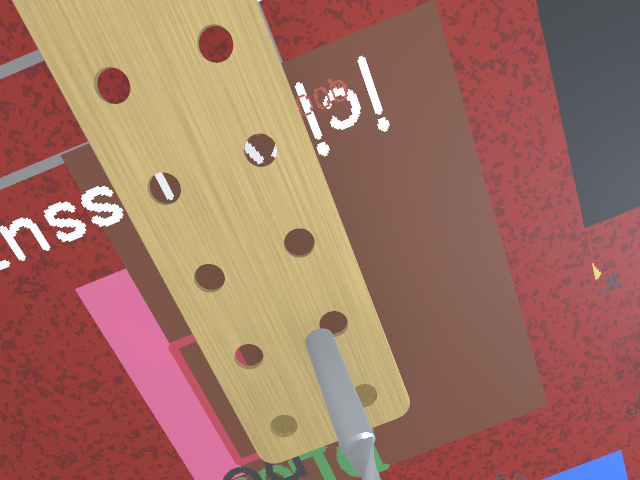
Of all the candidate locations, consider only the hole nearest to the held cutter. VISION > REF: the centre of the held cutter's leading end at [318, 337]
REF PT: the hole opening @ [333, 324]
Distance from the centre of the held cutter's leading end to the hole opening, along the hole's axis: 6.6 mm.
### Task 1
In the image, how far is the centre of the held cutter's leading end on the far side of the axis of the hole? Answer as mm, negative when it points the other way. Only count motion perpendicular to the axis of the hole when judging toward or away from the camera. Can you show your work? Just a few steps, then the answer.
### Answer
Leading end at [318, 337], hole at [333, 324]
Gap along the axis ≈ 6.6 mm
Pushed straight in, it lands at [317, 327]
Its miss has a component of 0.6 px further from the camera
Scale that way ≈ 2.55 px/mm
Offset = 0.6 / 2.55 = 0.2 mm
Answer: 0.2
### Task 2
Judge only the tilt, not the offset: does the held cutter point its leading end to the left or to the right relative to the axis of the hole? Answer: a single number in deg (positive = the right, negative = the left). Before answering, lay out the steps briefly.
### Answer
Leading end at [318, 337]
30 mm back along its center line: [346, 413]
If it were straight, that would be at [325, 392]
The difference has a component of 18.0 px to the right
At about 3.63 px/mm, that's 18.0 / 3.63 = 5.0 mm
Its tail end leans asin(5.0 / 30) = 10° that way, so its leading end points to the left
Answer: -10
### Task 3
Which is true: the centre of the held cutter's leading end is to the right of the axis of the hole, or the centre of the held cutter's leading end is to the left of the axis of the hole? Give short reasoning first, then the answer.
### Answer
Leading end at [318, 337], hole at [333, 324]
Gap along the axis ≈ 6.6 mm
Pushed straight in, it lands at [317, 327]
Its miss has a component of 17.0 px to the left
Scale that way ≈ 2.83 px/mm
Offset = 17.0 / 2.83 = 6.0 mm
Answer: left
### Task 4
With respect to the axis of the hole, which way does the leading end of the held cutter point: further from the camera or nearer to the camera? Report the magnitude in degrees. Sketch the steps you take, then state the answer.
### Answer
Leading end at [318, 337]
30 mm back along its center line: [346, 413]
If it were straight, that would be at [325, 392]
The difference has a component of 29.7 px further from the camera
At about 3.07 px/mm, that's 29.7 / 3.07 = 9.7 mm
Its tail end leans asin(9.7 / 30) = 19° that way, so its leading end points nearer to the camera
Answer: nearer, 19°
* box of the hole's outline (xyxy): [319, 311, 347, 337]
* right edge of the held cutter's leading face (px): [329, 333]
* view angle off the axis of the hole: 28°
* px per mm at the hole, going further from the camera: 2.5
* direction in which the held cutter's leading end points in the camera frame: [-0.29, -0.54, 0.80]
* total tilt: 21°
